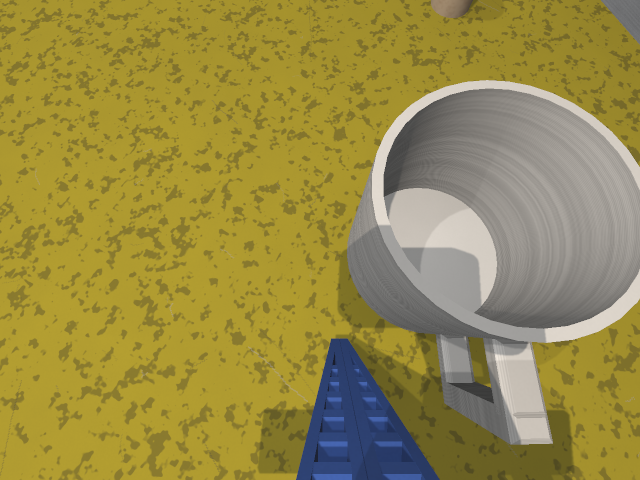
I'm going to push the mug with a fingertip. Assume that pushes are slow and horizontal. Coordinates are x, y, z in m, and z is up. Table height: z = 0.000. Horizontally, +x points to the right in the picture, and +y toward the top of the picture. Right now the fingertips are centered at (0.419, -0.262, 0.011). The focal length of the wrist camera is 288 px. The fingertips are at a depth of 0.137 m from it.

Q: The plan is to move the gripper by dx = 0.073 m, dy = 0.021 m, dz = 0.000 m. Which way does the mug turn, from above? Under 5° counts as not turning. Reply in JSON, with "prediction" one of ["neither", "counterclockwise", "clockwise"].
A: {"prediction": "counterclockwise"}
